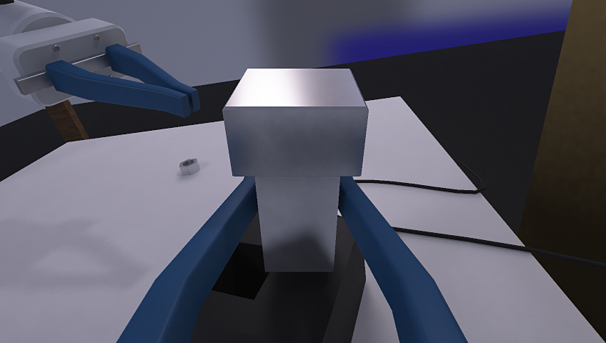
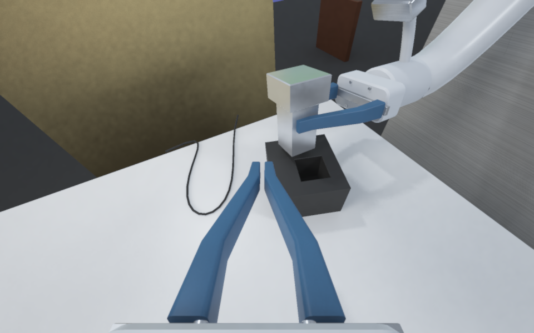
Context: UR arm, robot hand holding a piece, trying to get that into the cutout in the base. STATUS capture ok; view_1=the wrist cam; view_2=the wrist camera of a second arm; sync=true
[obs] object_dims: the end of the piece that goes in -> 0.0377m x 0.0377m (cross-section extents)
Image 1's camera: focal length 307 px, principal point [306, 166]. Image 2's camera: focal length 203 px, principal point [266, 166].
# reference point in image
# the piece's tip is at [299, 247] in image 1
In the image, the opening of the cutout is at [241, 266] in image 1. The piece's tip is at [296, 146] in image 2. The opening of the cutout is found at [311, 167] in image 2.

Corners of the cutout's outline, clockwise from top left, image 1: [231, 240], [282, 248], [253, 299], [196, 285]
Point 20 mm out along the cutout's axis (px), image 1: [232, 242]
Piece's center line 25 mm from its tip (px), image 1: [299, 216]
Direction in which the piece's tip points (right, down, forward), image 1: [0.00, 0.84, 0.54]
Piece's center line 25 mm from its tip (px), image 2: [296, 131]
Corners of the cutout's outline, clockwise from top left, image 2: [294, 159], [321, 155], [330, 177], [301, 181]
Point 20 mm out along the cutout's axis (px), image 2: [313, 158]
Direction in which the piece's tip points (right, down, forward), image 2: [0.08, 0.76, 0.64]
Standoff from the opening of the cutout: 9 mm
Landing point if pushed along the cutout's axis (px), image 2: [295, 151]
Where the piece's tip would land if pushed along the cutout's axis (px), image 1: [302, 258]

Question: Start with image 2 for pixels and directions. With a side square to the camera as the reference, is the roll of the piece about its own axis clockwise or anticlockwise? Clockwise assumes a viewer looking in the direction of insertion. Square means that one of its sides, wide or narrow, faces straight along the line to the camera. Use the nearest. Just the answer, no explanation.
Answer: Anticlockwise

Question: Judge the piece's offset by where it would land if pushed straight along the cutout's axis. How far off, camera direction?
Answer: 30 mm too far from the camera.

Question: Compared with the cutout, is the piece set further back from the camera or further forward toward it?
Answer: Further back

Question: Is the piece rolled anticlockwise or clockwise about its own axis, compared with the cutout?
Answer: Anticlockwise

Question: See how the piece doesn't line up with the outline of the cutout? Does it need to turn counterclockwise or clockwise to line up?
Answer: clockwise

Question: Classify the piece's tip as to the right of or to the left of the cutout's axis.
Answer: Left

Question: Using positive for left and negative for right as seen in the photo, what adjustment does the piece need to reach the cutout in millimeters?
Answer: -25 mm

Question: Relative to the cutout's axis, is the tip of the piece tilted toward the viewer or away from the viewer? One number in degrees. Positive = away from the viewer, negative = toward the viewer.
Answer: -9

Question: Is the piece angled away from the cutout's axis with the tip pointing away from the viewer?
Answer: No
